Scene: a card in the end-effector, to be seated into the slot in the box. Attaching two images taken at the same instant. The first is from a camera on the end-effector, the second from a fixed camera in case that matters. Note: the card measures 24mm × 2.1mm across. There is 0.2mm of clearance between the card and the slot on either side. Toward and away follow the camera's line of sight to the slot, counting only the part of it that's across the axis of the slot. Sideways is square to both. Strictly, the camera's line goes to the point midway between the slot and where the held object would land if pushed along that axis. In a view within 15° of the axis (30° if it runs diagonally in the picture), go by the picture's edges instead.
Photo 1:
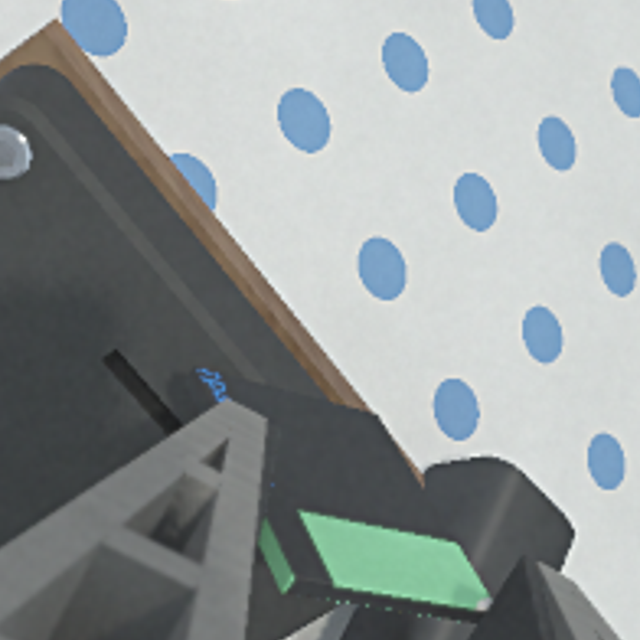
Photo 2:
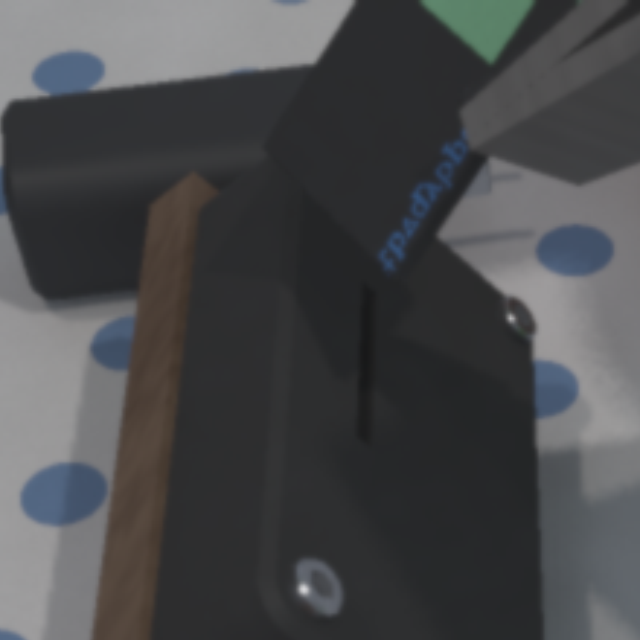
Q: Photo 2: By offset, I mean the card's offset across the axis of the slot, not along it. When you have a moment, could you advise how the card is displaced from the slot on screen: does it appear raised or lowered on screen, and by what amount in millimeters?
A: Raised, 14.5 mm
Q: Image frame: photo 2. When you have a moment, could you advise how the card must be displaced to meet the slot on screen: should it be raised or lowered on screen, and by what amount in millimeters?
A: Lowered, 14.5 mm
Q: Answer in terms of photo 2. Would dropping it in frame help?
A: Yes
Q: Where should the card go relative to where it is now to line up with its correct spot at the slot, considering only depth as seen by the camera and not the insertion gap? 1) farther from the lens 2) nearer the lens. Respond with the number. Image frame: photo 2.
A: 1
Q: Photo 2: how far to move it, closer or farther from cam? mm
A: farther, 8.7 mm
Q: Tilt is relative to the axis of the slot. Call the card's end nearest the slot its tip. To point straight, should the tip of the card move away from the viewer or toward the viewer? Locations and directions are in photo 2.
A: away
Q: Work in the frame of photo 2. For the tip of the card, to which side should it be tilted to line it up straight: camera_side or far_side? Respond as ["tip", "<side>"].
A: ["tip", "far_side"]
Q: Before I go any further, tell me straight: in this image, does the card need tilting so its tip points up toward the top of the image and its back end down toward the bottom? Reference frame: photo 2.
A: Yes
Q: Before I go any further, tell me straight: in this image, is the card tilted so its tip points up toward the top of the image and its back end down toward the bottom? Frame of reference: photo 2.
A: No
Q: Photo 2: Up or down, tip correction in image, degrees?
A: Up 20°
